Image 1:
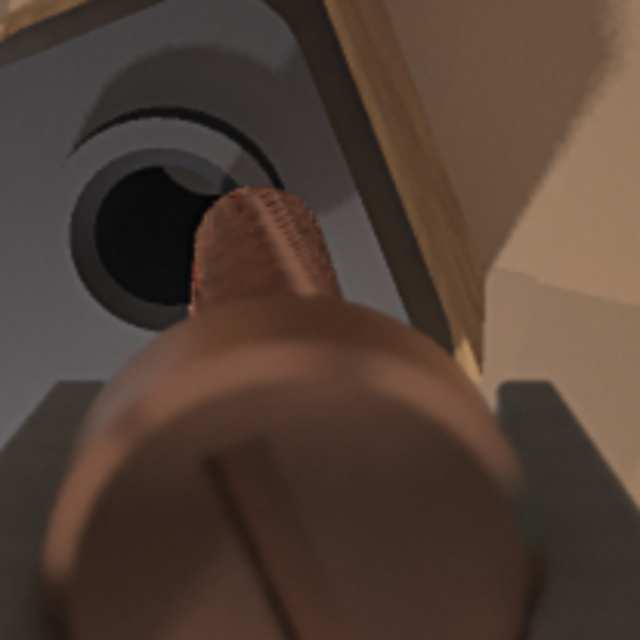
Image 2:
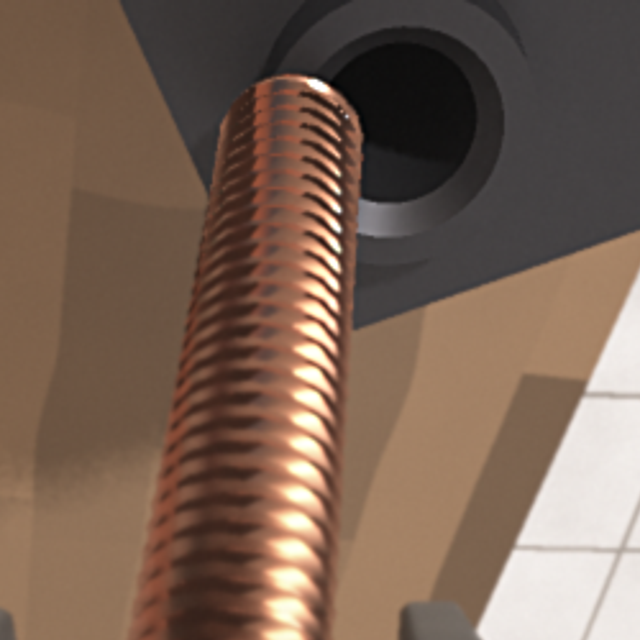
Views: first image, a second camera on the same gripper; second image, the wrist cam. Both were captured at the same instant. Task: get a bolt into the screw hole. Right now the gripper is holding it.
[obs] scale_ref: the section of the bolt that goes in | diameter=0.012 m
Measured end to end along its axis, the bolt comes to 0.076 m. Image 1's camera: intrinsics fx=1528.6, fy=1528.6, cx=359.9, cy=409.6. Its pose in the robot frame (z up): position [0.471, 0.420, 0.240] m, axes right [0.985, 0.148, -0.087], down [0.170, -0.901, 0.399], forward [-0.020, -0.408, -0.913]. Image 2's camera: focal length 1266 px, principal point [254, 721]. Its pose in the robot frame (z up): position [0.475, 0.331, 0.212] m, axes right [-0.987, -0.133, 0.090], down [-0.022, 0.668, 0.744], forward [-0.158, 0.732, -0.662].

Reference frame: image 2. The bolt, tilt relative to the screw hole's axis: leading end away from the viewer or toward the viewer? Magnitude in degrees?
toward, 3°

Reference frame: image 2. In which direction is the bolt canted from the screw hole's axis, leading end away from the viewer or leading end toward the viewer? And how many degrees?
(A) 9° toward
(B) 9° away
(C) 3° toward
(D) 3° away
C

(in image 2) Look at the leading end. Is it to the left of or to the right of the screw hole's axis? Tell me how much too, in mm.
left, 8.6 mm

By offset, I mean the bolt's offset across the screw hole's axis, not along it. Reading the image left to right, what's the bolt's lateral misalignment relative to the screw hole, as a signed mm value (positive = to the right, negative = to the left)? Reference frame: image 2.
-8.6 mm

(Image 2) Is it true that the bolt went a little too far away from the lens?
No

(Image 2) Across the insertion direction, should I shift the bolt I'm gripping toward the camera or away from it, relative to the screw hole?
I should shift it away from the camera.

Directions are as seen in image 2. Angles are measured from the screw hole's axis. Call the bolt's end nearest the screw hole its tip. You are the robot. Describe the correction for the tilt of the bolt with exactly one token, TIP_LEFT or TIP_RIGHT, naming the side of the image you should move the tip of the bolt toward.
TIP_LEFT

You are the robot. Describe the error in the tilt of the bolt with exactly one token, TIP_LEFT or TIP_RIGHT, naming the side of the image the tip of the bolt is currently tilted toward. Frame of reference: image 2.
TIP_RIGHT
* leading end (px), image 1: [259, 247]
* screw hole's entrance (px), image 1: [164, 242]
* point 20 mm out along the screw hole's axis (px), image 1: [134, 309]
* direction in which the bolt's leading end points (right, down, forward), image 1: [-0.09, -0.31, 0.95]
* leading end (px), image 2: [291, 141]
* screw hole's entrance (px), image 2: [397, 138]
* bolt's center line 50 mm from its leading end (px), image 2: [236, 598]
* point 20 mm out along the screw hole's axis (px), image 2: [418, 269]
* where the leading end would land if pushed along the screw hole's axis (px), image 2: [291, 137]
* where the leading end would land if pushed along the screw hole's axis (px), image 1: [260, 244]

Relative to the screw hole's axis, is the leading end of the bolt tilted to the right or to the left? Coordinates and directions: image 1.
left
